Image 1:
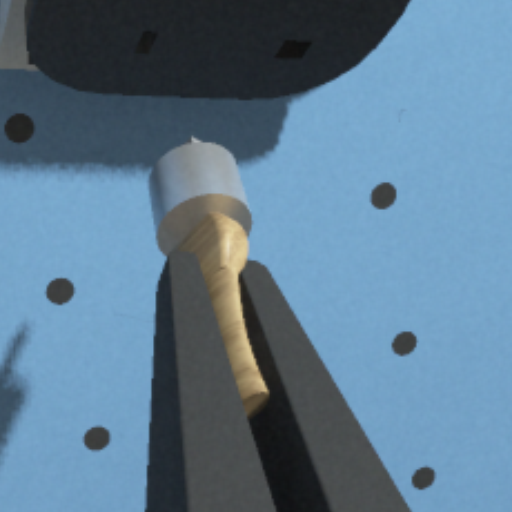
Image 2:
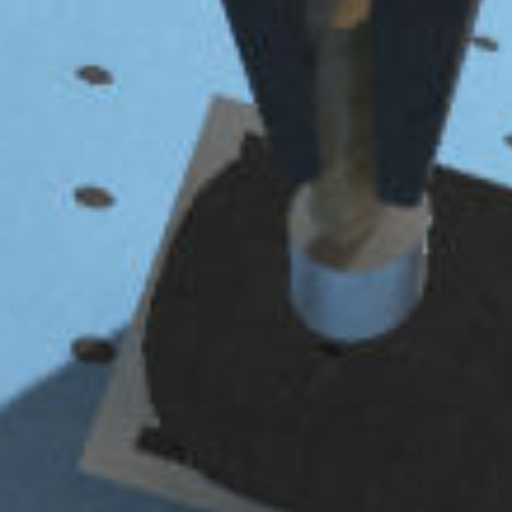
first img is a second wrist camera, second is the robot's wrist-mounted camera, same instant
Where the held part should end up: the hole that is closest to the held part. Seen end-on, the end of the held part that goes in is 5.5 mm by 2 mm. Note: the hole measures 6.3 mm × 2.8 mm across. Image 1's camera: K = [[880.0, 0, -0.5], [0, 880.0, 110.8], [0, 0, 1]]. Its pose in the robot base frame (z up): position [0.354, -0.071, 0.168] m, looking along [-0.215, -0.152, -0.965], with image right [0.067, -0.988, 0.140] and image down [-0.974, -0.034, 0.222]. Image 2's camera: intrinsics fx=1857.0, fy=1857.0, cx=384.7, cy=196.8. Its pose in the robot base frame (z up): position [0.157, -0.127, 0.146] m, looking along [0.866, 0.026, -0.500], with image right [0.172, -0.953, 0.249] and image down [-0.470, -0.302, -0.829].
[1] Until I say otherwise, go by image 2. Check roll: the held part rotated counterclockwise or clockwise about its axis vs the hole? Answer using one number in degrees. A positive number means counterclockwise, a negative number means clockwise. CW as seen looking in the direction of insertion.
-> -22
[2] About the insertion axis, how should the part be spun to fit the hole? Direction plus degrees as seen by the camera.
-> CCW 22°
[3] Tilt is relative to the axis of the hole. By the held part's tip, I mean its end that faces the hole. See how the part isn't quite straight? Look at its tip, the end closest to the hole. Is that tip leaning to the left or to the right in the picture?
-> Right
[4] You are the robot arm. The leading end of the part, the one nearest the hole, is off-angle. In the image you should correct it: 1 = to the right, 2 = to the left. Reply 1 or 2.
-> 2
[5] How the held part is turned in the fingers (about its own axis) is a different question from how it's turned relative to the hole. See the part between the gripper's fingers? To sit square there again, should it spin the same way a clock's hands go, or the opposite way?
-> It should spin the opposite way to a clock's hands, by 22°.
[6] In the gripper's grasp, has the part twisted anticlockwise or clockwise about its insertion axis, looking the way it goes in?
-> Clockwise
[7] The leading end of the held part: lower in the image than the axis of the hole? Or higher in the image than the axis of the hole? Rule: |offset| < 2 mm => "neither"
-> neither
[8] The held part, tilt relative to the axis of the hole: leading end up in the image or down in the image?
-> down
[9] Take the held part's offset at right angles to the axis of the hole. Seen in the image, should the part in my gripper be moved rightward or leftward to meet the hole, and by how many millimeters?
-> Leftward, 2.9 mm
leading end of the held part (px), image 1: (185, 149)
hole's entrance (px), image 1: (146, 42)
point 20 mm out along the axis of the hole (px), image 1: (164, 137)
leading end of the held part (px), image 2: (356, 320)
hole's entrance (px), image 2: (321, 370)
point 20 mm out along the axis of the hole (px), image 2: (327, 334)
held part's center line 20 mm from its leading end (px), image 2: (359, 206)
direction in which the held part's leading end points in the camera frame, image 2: [-0.03, 0.61, 0.80]
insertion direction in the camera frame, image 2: [-0.06, 0.29, 0.96]
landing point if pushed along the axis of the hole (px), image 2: (346, 364)
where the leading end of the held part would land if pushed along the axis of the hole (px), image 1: (162, 37)
